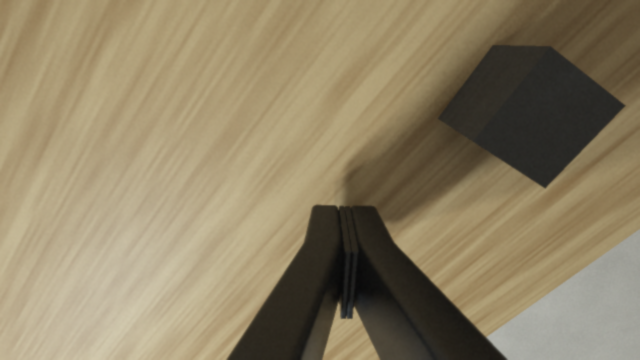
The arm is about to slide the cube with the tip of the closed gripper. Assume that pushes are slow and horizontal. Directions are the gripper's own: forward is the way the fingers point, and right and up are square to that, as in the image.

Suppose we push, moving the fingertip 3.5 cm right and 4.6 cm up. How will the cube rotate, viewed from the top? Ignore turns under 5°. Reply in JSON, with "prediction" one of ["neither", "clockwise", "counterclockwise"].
{"prediction": "clockwise"}

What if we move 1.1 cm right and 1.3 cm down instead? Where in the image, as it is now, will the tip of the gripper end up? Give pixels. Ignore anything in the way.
[370, 265]

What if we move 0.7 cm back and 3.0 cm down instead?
[338, 315]
